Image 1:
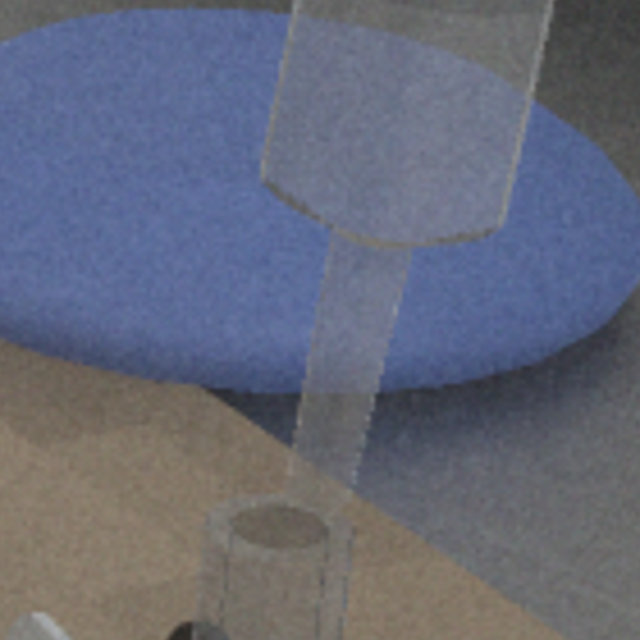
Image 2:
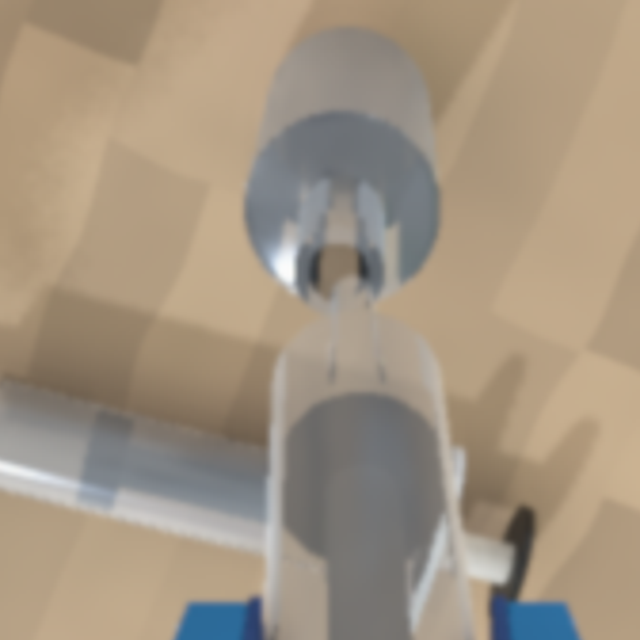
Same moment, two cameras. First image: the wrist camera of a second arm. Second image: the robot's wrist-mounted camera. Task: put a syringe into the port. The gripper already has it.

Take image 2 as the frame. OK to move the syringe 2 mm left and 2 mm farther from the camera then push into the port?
Not yet. That move goes the wrong way. Swing the syringe's rear end 2° left and 5° closer to the camera, pivoting on its tip. Move the syringe 2 mm left and 2 mm closer to the camera. Then guide it straight in.
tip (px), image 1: (317, 495)
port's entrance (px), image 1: (280, 527)
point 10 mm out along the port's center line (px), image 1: (294, 398)
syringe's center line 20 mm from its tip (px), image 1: (372, 241)
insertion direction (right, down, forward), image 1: [-0.12, 0.97, 0.21]
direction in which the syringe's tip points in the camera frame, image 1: [-0.22, 0.95, 0.21]
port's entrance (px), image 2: (338, 273)
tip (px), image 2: (352, 295)
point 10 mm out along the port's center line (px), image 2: (337, 301)
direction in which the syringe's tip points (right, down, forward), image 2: [-0.03, -0.60, 0.80]
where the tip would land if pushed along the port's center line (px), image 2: (352, 288)
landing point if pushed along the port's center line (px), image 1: (313, 526)

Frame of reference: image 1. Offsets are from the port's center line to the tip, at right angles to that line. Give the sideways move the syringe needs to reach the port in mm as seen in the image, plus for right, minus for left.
-2 mm
